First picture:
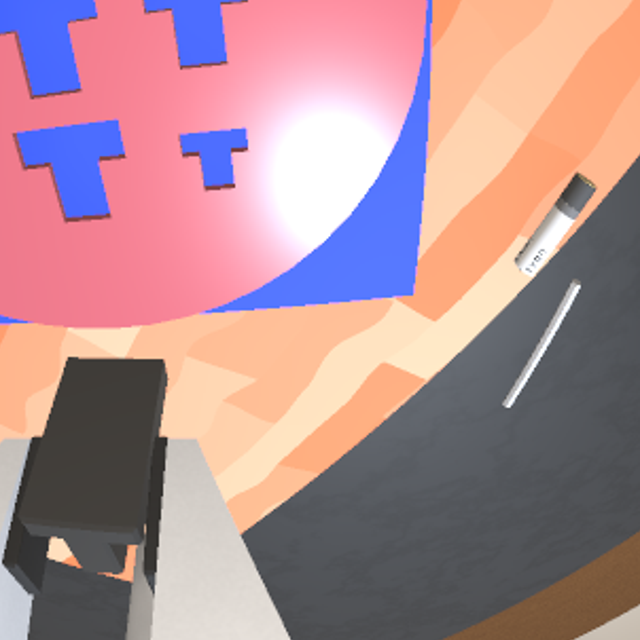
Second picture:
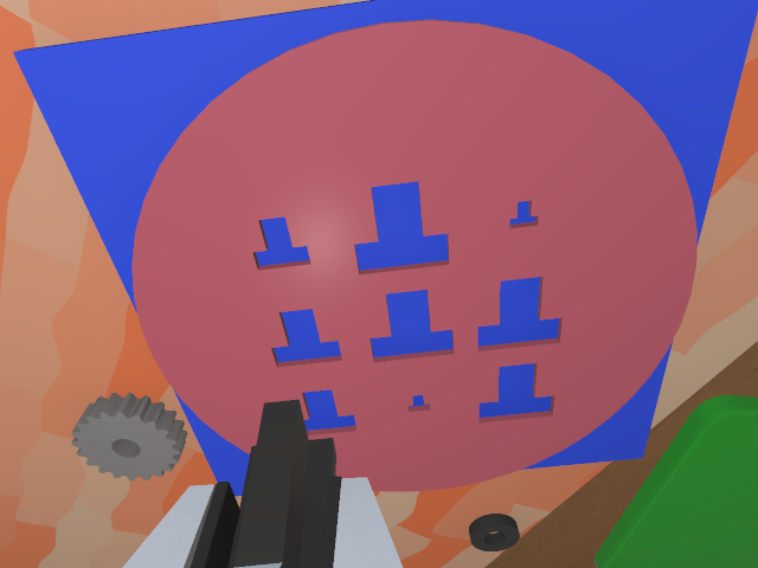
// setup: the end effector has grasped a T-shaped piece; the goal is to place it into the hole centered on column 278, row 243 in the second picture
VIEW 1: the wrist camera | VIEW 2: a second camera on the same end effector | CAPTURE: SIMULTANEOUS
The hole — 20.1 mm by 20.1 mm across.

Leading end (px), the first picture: x=124, y=387
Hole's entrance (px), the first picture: x=216, y=161
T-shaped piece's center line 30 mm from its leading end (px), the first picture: x=93, y=529
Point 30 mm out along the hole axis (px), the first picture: x=214, y=214
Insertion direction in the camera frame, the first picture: [0.03, -0.54, 0.84]
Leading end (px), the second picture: x=289, y=428
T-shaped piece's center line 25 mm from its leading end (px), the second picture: x=276, y=542
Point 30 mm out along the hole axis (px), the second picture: x=264, y=288
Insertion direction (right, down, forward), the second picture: [-0.02, -0.54, 0.84]
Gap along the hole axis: 87.5 mm
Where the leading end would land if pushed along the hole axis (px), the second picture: x=320, y=238
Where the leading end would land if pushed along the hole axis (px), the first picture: x=165, y=166
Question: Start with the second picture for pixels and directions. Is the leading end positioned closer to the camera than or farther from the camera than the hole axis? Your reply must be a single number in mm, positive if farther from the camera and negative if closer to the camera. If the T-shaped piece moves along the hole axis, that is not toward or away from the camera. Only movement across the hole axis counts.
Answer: -6.4
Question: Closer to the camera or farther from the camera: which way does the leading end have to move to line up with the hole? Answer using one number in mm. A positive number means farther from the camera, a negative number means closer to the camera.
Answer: 6.4
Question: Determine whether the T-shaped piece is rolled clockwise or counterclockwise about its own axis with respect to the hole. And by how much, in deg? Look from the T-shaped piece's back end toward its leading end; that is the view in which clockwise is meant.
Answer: Clockwise, 2°
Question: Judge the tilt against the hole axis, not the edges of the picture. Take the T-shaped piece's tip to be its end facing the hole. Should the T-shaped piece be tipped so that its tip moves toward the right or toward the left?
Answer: Its tip should move toward the right.
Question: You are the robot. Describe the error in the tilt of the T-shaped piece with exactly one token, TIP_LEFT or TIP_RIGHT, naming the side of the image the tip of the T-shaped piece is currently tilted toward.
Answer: TIP_LEFT
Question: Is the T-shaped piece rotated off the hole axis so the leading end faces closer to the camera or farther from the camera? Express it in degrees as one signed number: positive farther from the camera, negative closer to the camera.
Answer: 1
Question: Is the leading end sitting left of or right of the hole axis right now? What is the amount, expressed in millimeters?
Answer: Right, 14.3 mm
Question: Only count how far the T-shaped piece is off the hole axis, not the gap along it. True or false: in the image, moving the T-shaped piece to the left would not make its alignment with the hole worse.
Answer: True
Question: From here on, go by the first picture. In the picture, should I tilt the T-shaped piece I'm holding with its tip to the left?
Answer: Yes
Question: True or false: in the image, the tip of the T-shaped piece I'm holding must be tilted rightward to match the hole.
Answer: False
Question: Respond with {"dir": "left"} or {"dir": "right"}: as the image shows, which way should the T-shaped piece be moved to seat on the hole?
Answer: {"dir": "right"}
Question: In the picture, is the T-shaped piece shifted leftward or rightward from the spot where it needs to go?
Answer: It's shifted leftward.
